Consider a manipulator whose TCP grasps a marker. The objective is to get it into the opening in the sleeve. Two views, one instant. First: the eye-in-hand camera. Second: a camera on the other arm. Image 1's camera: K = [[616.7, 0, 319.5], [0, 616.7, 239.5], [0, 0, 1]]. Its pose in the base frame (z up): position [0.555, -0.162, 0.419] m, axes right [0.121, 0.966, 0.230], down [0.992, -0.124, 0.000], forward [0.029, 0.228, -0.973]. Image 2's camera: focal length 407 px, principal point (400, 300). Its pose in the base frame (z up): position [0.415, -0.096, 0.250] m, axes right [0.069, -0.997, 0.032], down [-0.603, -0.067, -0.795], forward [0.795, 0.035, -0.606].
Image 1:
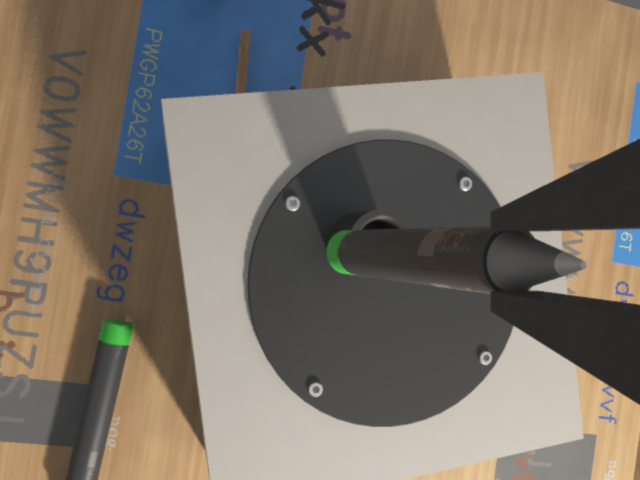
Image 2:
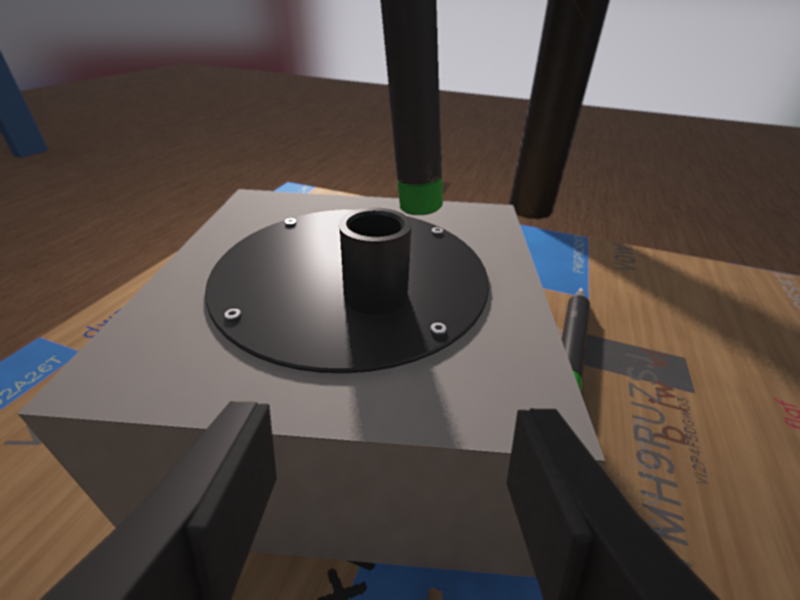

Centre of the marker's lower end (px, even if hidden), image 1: (345, 251)
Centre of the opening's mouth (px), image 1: (383, 244)
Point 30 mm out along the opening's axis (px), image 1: (409, 245)
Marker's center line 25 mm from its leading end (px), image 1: (372, 253)
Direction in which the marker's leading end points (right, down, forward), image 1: [-0.35, 0.00, 0.94]
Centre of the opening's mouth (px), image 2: (375, 223)
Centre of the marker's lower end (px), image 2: (421, 207)
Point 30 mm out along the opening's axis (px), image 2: (374, 149)
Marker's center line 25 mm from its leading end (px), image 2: (417, 143)
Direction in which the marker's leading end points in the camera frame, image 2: [0.09, 0.81, 0.58]
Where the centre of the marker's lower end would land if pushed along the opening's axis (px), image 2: (420, 225)
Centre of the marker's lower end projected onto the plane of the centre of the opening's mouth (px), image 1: (340, 251)
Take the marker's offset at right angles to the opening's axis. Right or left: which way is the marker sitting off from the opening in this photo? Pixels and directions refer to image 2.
right
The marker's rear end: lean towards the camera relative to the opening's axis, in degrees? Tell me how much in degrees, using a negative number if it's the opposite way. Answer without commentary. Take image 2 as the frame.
-1.5
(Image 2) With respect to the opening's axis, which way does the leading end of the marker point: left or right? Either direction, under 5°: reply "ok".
Right
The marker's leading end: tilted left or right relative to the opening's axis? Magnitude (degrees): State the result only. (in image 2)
7.0° right
